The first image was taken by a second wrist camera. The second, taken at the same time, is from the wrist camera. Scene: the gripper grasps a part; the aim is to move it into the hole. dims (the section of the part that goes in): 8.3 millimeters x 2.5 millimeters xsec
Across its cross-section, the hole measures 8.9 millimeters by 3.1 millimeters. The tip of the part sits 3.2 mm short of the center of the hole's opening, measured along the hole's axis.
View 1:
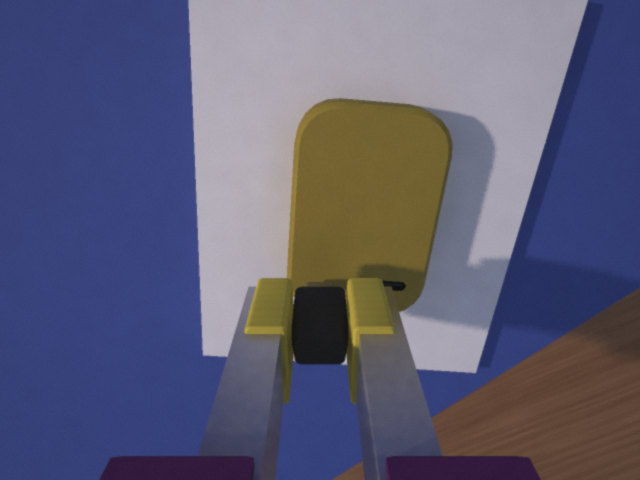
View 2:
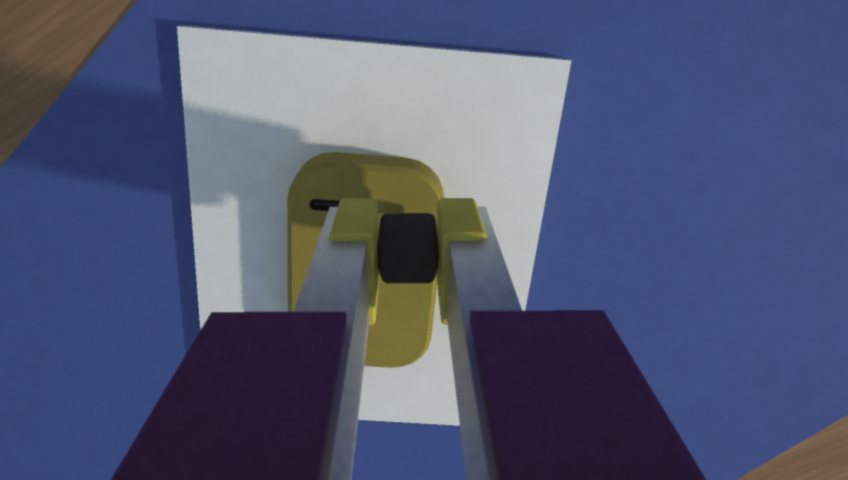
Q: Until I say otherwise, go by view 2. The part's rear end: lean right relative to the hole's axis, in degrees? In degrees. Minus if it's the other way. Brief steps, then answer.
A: Tip at (407, 217)
20 mm back along its center line: (408, 250)
If it were straight, that would be at (408, 250)
The difference has a component of 0.0 px right
At about 4.54 px/mm, that's 0.0 / 4.54 = 0.0 mm
Its rear end leans asin(0.0 / 20) = 0° that way
Answer: 0

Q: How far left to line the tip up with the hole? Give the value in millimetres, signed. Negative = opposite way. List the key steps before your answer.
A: Tip at (407, 217), hole at (326, 205)
Gap along the axis ≈ 3.2 mm
Pushed straight in, it lands at (407, 212)
Its miss has a component of 81.0 px right
Scale that way ≈ 3.94 px/mm
Offset = 81.0 / 3.94 = 20.6 mm
Answer: 20.6

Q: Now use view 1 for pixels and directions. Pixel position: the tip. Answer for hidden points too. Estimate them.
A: (319, 285)

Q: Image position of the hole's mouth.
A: (390, 285)

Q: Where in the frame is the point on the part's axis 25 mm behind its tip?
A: (319, 341)

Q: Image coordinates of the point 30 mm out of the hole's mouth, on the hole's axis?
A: (410, 353)

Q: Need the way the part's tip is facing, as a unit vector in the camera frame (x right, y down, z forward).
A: [0.00, -0.41, 0.91]

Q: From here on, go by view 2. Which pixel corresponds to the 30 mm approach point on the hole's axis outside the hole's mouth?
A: (308, 255)

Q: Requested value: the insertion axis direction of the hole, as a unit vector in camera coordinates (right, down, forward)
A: [-0.01, -0.40, 0.91]

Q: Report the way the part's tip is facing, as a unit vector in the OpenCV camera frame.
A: [-0.01, -0.40, 0.91]

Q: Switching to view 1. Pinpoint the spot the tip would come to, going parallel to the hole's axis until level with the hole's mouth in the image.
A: (319, 279)
